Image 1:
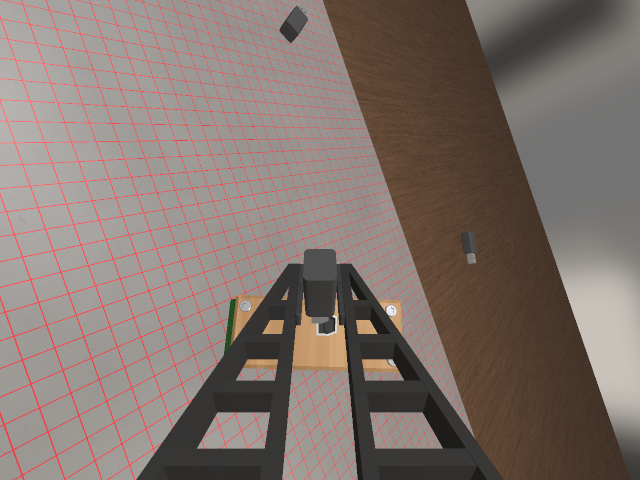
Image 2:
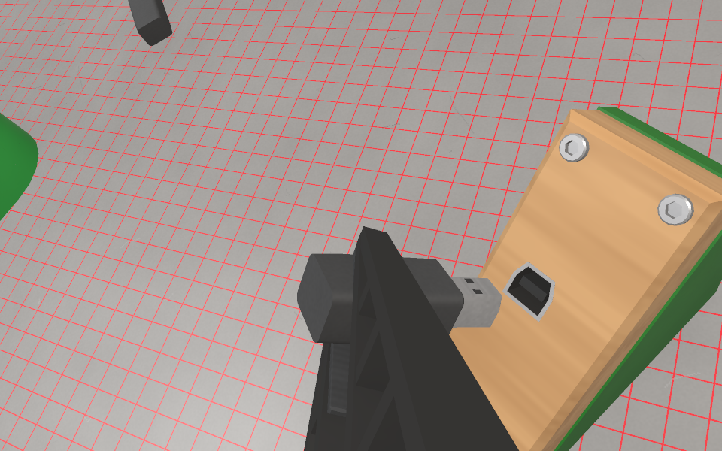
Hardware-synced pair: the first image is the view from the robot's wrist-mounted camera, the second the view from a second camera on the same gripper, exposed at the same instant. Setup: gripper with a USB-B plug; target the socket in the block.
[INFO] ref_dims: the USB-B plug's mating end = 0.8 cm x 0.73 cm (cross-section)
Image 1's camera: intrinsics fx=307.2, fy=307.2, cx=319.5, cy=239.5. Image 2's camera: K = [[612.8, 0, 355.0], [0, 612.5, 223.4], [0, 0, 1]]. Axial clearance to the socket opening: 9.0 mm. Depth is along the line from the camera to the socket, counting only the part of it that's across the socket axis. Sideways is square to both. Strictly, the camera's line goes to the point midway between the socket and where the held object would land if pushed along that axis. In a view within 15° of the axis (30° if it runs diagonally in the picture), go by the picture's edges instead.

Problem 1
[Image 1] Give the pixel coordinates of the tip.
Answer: [320, 315]
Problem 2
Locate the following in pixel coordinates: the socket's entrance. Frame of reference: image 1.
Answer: [326, 324]
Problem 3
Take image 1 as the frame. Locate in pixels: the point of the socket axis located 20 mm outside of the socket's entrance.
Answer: [328, 321]
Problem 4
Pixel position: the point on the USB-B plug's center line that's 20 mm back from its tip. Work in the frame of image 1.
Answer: [320, 292]
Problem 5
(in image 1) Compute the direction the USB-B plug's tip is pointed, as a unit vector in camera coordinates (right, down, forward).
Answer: [0.00, 0.64, 0.77]
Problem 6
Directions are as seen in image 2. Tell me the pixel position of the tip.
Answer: [488, 300]
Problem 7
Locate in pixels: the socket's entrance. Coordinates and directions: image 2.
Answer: [530, 289]
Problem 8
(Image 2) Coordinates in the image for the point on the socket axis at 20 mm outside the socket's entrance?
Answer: [476, 309]
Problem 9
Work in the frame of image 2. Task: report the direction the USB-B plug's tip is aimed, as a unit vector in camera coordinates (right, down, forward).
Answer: [0.89, 0.07, 0.45]
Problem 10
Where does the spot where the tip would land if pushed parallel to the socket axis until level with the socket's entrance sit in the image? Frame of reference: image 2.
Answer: [511, 292]
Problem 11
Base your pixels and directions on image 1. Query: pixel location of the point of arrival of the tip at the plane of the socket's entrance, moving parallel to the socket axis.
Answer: [319, 316]
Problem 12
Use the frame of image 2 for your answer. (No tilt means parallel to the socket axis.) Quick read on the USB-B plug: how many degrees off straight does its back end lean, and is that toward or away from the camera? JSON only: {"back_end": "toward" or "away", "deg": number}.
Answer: {"back_end": "away", "deg": 13.2}
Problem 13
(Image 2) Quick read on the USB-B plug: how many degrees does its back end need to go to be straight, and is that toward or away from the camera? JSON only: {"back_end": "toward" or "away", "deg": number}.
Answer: {"back_end": "toward", "deg": 13.2}
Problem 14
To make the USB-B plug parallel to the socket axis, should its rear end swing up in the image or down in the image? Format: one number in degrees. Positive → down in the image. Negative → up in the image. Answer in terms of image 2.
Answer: 16.1
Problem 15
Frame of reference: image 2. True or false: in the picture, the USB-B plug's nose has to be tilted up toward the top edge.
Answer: True
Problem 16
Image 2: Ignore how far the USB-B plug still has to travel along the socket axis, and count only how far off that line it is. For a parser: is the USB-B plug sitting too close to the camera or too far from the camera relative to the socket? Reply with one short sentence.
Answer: It is too far from the camera.
